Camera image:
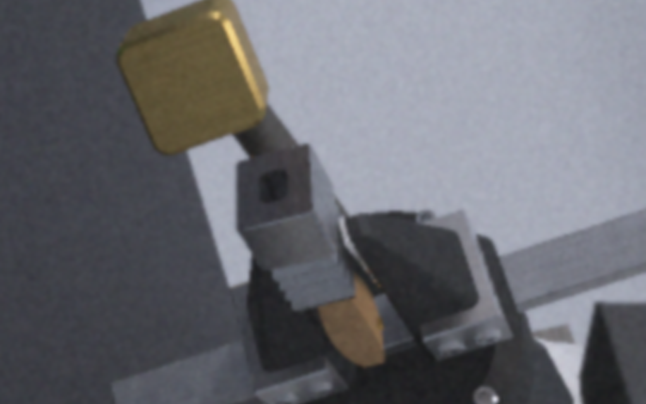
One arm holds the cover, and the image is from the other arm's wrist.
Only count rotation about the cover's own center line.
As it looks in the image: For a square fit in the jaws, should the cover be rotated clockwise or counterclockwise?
Counterclockwise
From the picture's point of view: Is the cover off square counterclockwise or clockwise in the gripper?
Clockwise
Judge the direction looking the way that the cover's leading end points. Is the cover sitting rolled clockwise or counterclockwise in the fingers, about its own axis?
Counterclockwise
